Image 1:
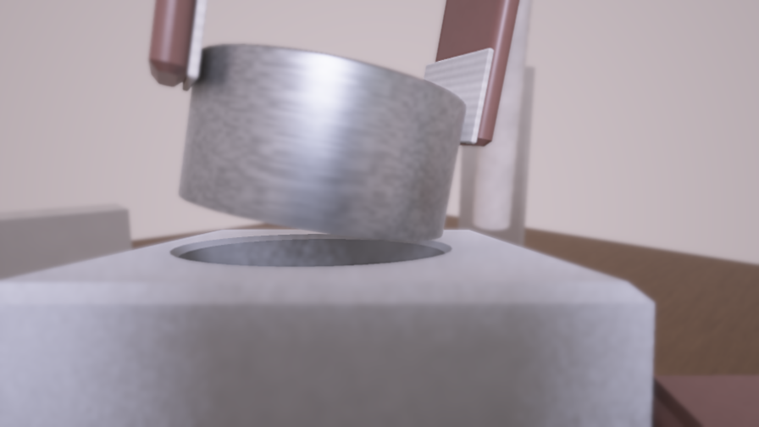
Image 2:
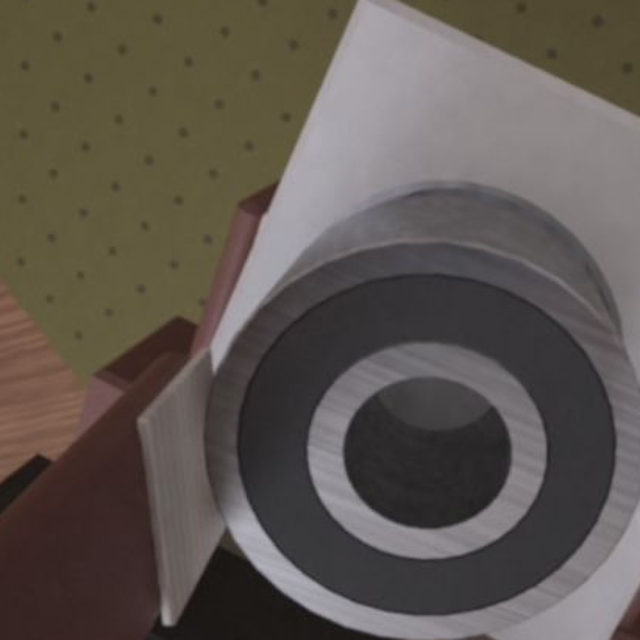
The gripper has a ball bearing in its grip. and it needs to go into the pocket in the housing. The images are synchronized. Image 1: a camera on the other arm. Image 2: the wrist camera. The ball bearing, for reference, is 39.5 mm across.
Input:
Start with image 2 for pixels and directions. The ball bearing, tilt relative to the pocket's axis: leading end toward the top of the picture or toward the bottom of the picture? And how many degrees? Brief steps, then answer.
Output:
Leading end at [438, 369]
10 mm back along its center line: [433, 409]
If it were straight, that would be at [420, 396]
The difference has a component of 12.4 px toward the bottom of the picture
At about 9.73 px/mm, that's 12.4 / 9.73 = 1.3 mm
Its rear end leans asin(1.3 / 10) = 7° that way, so its leading end points toward the top of the picture
So: 7° up
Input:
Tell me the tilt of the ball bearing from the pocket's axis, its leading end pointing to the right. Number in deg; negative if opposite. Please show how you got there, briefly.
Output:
Leading end at [438, 369]
10 mm back along its center line: [433, 409]
If it were straight, that would be at [420, 396]
The difference has a component of 12.1 px to the right
At about 9.93 px/mm, that's 12.1 / 9.93 = 1.2 mm
Its rear end leans asin(1.2 / 10) = 7° that way, so its leading end points to the left
So: -7
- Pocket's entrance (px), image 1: [317, 245]
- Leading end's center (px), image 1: [316, 211]
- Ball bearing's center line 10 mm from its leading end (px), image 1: [326, 147]
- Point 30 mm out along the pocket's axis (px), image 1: [317, 50]
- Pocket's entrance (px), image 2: [446, 356]
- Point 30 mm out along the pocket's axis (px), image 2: [387, 451]
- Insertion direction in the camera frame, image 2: [0.10, -0.13, 0.99]
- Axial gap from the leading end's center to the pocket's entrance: 5.4 mm
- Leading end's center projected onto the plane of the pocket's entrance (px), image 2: [446, 356]
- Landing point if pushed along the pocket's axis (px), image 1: [316, 245]
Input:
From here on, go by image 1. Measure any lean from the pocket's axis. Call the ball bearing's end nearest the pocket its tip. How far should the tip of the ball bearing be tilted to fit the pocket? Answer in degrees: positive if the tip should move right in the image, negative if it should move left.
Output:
+9°
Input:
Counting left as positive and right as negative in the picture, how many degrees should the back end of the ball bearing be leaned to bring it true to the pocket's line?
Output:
9°
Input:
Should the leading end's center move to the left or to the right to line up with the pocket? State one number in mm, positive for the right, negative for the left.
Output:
+0.1
